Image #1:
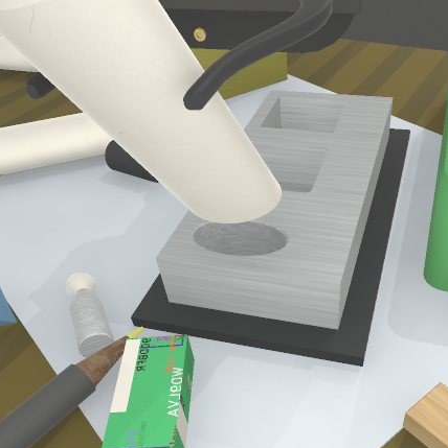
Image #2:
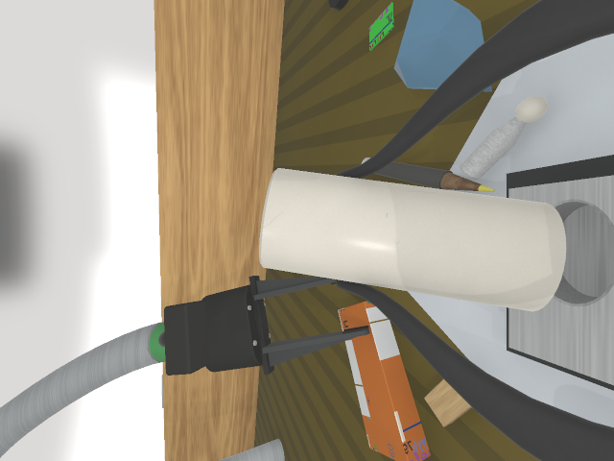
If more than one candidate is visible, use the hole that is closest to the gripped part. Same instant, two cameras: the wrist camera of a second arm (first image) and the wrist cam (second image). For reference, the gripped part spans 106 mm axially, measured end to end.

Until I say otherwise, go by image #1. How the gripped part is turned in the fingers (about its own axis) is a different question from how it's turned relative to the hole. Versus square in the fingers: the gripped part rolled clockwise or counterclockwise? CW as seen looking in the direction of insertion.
Counterclockwise

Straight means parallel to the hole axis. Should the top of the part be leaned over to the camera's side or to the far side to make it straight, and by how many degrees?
To the far side, 25 degrees.

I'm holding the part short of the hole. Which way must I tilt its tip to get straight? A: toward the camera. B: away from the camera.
A

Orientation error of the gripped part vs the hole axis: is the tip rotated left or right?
Right

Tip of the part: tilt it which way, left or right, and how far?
20° to the left

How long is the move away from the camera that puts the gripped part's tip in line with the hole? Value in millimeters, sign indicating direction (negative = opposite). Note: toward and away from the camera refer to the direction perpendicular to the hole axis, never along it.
3

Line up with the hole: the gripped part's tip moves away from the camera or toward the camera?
Away
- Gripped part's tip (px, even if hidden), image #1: (233, 197)
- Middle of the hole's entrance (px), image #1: (239, 235)
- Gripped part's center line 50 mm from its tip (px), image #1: (168, 121)
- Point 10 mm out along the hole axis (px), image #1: (236, 216)
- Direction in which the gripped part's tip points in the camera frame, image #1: [0.32, 0.26, 0.91]
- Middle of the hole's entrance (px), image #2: (570, 252)
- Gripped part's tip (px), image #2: (537, 257)
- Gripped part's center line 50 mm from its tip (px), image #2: (406, 237)
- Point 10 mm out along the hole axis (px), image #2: (560, 253)
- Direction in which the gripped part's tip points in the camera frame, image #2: [0.99, 0.15, -0.08]
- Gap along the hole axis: 21 mm
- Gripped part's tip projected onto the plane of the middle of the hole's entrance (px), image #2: (561, 254)
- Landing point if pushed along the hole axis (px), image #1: (239, 239)

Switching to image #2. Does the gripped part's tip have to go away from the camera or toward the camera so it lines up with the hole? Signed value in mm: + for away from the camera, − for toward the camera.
-3

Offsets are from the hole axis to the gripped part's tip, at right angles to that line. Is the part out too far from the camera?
Yes
